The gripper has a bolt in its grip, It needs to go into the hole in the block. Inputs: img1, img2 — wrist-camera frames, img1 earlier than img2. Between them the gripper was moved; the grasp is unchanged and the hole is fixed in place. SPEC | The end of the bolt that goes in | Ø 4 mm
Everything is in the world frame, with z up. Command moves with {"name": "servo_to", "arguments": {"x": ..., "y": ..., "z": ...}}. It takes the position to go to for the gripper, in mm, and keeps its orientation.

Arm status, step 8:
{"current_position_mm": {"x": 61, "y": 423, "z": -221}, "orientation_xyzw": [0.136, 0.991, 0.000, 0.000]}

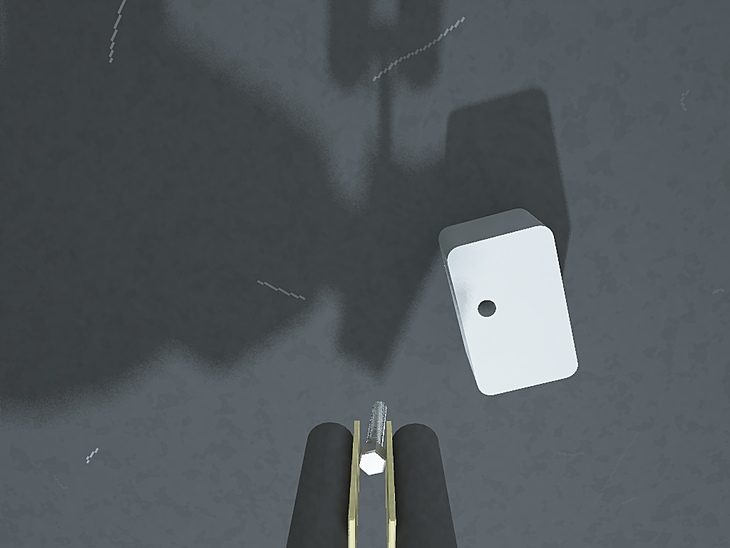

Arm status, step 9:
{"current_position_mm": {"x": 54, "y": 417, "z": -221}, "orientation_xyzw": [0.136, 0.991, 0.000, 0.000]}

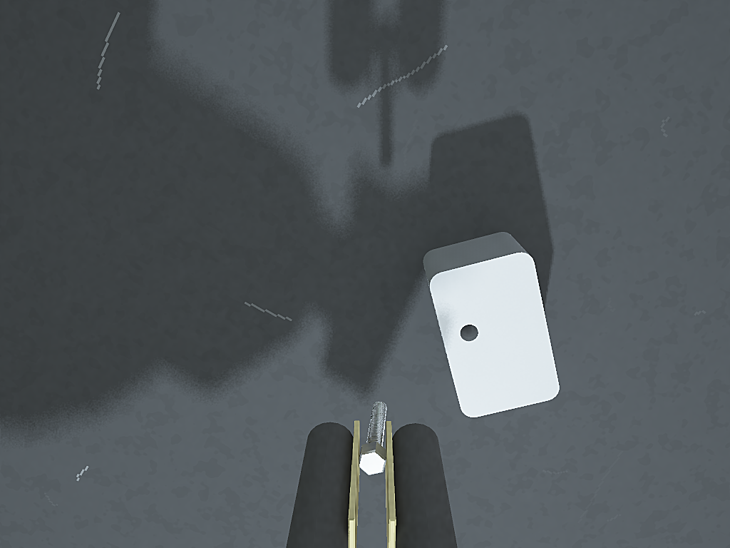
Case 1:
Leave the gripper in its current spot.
{"name": "servo_to", "arguments": {"x": 54, "y": 417, "z": -221}}
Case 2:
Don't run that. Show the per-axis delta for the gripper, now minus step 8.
{"x": -7, "y": -6, "z": 0}
